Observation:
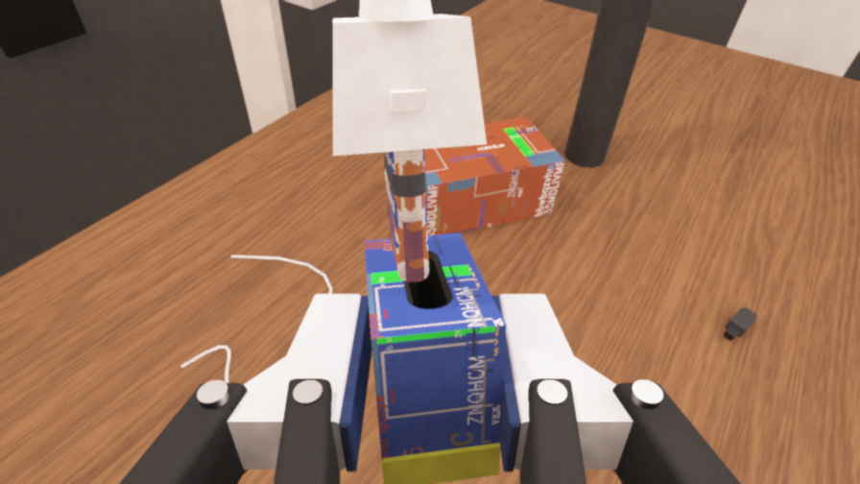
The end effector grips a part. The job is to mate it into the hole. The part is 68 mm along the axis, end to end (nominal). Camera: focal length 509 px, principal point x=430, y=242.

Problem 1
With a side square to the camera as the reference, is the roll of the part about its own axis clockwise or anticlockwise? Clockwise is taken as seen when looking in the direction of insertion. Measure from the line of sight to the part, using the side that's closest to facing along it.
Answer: Anticlockwise
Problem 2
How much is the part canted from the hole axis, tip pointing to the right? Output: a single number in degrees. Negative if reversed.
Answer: 1
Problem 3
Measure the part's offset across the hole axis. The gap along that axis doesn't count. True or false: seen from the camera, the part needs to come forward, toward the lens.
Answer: True
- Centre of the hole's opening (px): x=424, y=276
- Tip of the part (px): x=408, y=256
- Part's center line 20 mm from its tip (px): x=402, y=154
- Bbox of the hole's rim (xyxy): [404, 251, 446, 306]
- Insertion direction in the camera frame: [0.02, 0.91, 0.42]
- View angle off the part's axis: 63°
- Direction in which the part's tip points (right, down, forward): [0.03, 0.90, 0.43]
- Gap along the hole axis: 2.9 mm
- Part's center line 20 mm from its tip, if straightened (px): x=403, y=154
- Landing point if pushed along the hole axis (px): x=408, y=270
